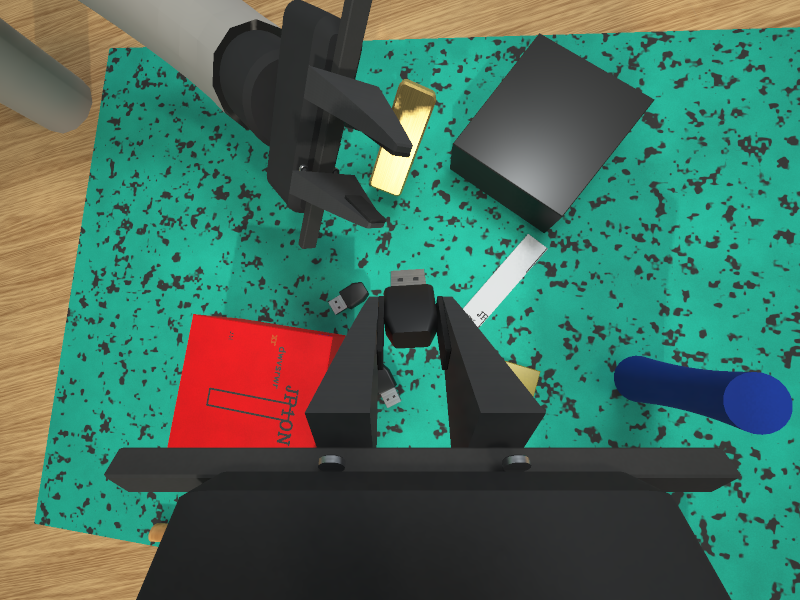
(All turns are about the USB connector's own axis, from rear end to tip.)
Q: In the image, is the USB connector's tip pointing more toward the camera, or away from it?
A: Away
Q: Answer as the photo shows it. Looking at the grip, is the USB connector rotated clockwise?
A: No
